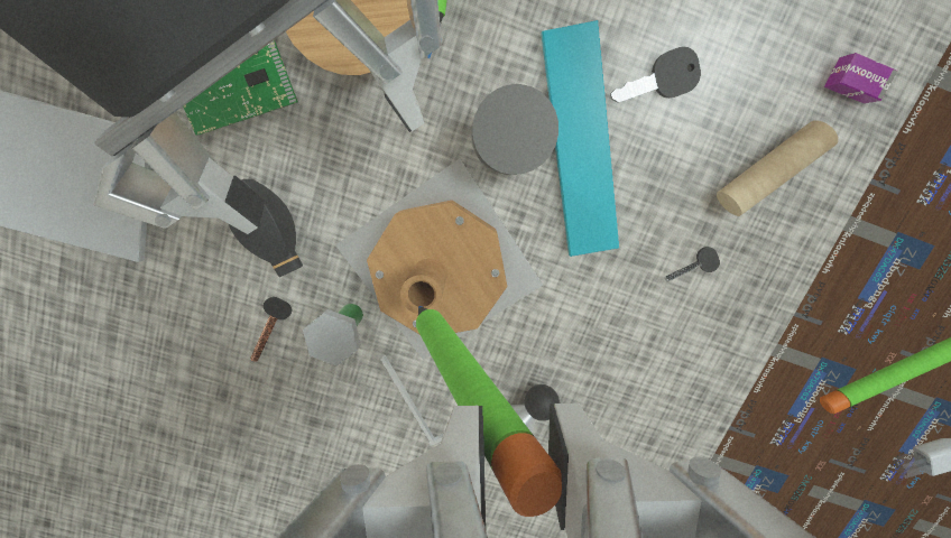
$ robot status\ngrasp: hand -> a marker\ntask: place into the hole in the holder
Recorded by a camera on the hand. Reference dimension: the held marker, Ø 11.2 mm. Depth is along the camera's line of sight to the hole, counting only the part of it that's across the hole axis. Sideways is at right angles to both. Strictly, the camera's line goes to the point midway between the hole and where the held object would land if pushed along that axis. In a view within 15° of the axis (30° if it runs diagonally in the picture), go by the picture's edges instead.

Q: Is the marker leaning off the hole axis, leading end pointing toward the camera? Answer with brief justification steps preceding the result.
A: Leading end at (419, 307)
50 mm back along its center line: (447, 350)
If it were straight, that would be at (399, 357)
The difference has a component of 20.0 px toward the camera
At about 2.77 px/mm, that's 20.0 / 2.77 = 7.2 mm
Its back end leans asin(7.2 / 50) = 8° that way, so its leading end points away from the camera
Answer: No
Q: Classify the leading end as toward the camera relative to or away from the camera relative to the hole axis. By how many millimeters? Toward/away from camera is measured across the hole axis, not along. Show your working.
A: Leading end at (419, 307), hole at (421, 294)
Gap along the axis ≈ 7.5 mm
Pushed straight in, it lands at (421, 301)
Its miss has a component of 6.1 px away from the camera
Scale that way ≈ 2.04 px/mm
Offset = 6.1 / 2.04 = 3.0 mm
Answer: 3.0 mm away
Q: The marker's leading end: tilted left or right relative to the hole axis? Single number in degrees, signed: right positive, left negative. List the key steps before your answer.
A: Leading end at (419, 307)
50 mm back along its center line: (447, 350)
If it were straight, that would be at (399, 357)
The difference has a component of 42.1 px right
At about 3.01 px/mm, that's 42.1 / 3.01 = 14.0 mm
Its back end leans asin(14.0 / 50) = 16° that way, so its leading end points left
Answer: -16
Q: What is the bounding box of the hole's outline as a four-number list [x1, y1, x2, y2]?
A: [407, 282, 434, 307]
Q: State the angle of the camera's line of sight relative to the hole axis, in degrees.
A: 19
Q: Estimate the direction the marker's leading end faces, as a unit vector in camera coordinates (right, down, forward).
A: [-0.31, -0.21, 0.93]
